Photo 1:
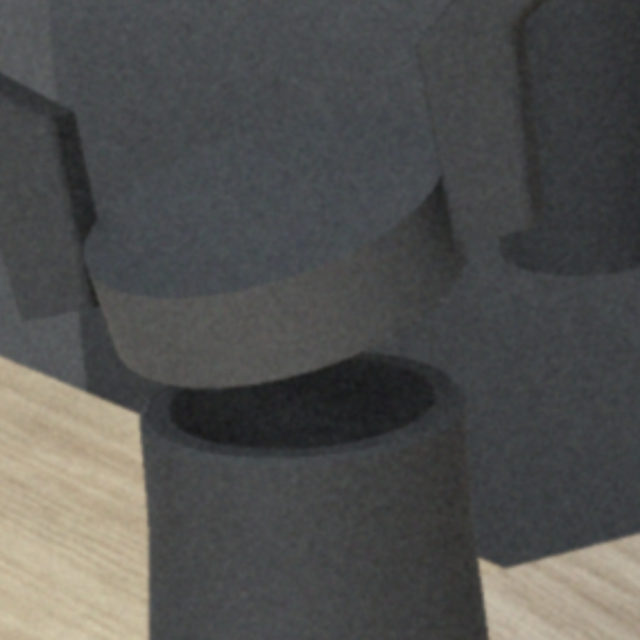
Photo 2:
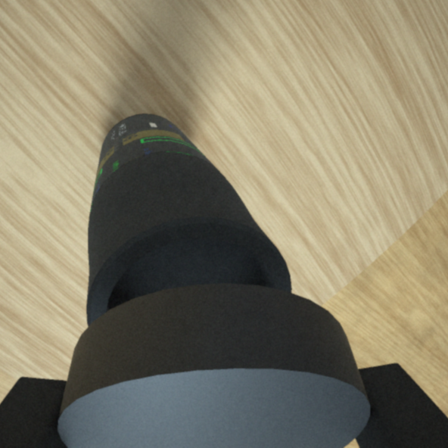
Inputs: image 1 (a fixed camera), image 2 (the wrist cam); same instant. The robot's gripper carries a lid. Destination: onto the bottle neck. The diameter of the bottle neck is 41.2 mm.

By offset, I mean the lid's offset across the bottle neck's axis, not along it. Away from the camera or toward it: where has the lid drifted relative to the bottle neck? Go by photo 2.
Away from it
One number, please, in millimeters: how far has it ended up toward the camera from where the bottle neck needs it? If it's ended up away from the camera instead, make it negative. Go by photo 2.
-1.6 mm
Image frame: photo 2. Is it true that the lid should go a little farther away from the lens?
No
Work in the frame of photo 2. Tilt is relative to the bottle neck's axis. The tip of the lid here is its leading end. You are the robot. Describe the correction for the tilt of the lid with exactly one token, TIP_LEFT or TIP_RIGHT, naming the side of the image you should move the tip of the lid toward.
TIP_LEFT
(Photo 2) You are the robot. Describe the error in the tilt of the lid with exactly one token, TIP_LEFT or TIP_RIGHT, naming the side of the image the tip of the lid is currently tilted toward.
TIP_RIGHT
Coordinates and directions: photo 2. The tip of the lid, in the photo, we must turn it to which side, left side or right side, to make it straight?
left
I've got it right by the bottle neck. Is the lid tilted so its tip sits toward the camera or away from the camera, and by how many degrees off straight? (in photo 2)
Tip toward the camera, 9.0°
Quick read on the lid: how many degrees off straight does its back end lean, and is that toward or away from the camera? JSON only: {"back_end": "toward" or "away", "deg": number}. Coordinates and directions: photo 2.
{"back_end": "away", "deg": 9.0}
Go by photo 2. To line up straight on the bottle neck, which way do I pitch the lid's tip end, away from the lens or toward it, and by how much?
Away from the lens, 9.0°
